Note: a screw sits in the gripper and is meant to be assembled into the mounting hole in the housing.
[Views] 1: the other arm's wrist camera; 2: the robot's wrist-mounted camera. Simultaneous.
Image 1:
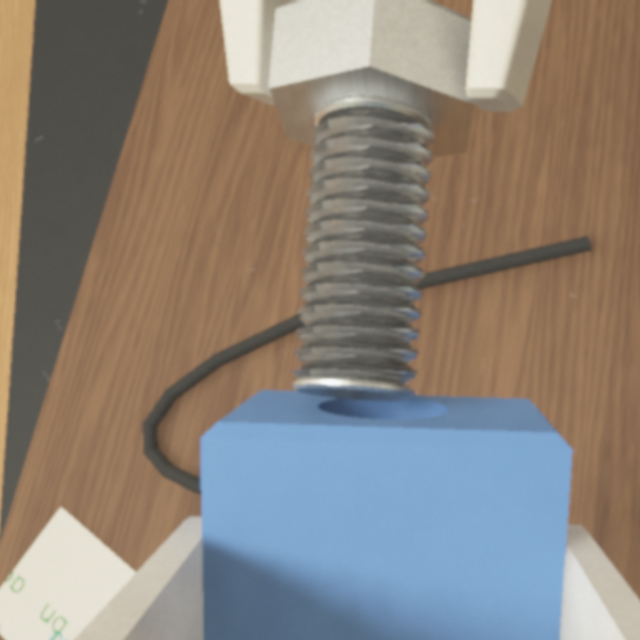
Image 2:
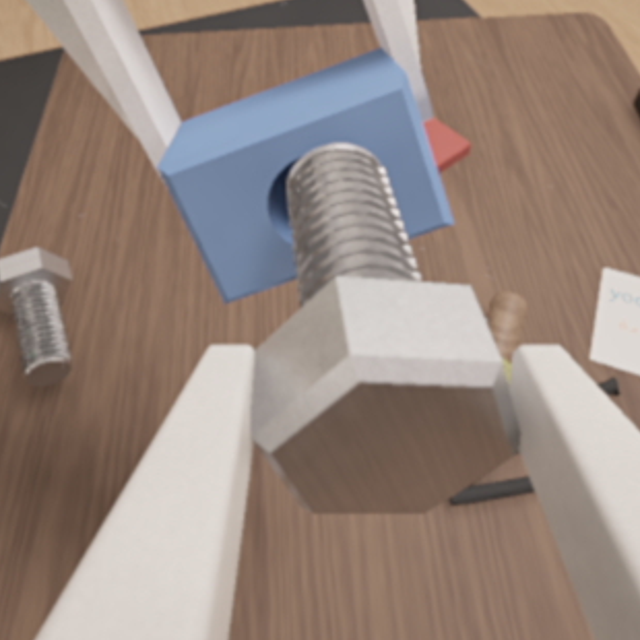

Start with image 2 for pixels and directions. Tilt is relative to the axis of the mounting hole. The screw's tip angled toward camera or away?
toward
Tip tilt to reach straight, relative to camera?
14.7° away from the camera.
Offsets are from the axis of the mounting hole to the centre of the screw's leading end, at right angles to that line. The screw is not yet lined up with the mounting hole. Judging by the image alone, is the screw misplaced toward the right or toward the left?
Toward the right
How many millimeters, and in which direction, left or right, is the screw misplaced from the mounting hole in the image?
3.8 mm, right
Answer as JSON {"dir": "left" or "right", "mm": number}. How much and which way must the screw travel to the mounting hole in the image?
{"dir": "left", "mm": 3.8}
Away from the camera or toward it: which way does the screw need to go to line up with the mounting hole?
away
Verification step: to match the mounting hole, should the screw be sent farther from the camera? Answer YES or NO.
YES
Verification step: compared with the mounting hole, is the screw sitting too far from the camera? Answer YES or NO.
NO
